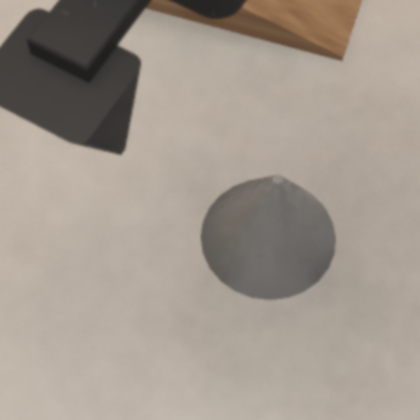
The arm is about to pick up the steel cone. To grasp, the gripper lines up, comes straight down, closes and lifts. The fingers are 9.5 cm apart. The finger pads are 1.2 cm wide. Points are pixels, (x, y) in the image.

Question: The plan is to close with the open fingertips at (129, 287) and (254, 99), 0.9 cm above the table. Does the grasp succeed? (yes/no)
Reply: no
